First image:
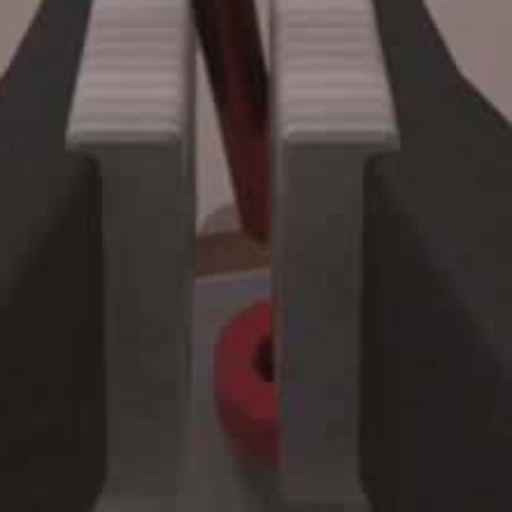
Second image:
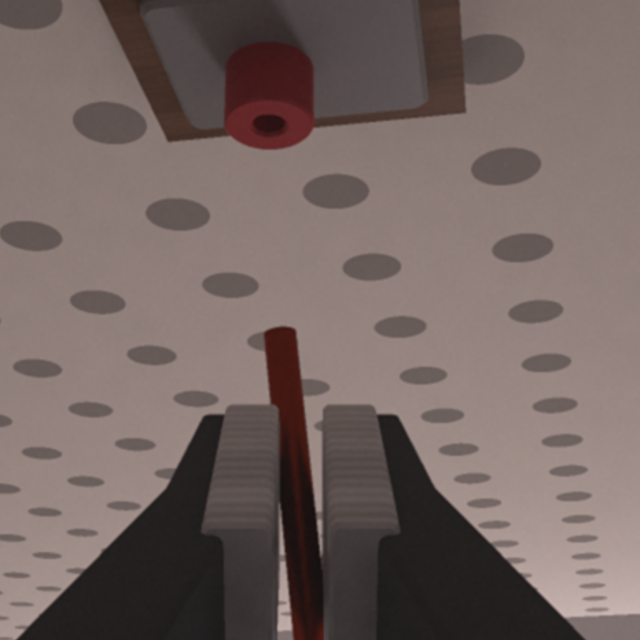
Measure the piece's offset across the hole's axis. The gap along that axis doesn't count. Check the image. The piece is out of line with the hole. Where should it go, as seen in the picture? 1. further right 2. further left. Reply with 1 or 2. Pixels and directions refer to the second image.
2

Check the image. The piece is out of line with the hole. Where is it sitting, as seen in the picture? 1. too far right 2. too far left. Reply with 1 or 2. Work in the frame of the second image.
1

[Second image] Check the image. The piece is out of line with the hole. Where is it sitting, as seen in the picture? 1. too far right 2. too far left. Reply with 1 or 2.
1

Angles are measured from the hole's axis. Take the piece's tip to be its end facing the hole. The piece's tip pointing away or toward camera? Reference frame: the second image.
toward

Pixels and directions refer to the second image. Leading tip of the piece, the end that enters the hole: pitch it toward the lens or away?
Away

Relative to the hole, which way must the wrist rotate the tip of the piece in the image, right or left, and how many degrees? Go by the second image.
Right, 6 degrees

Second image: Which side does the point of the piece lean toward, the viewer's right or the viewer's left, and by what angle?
The viewer's left, 6°
